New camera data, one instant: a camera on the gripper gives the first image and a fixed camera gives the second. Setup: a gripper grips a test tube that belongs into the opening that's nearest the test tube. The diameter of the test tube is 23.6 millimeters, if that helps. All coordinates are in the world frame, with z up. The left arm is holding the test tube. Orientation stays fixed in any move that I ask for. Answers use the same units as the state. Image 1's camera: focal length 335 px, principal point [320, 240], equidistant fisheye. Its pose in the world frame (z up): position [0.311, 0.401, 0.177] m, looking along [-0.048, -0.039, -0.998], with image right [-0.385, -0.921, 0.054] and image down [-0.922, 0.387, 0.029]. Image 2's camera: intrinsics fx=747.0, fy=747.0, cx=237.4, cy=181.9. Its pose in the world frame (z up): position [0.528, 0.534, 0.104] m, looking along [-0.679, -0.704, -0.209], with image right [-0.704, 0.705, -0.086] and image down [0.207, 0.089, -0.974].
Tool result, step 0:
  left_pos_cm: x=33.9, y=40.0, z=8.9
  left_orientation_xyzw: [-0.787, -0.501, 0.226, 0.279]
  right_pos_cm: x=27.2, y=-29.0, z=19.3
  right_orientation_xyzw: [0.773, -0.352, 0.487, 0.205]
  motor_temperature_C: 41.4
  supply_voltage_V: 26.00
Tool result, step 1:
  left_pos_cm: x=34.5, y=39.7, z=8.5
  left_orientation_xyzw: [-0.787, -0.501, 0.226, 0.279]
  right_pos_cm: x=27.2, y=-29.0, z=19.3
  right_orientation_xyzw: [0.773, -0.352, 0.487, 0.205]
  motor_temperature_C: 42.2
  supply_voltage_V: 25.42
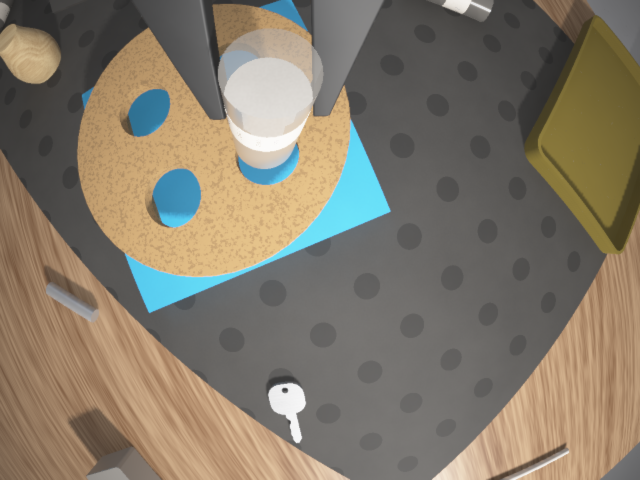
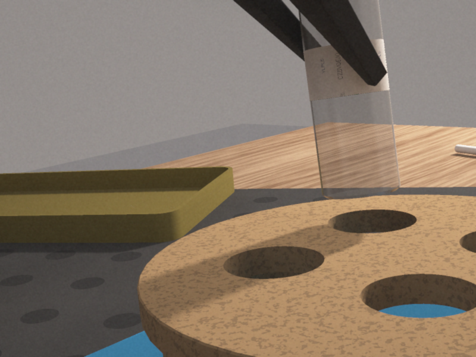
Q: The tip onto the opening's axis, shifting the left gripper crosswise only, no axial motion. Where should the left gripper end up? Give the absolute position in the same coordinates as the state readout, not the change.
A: x=34.2, y=39.8, z=8.5
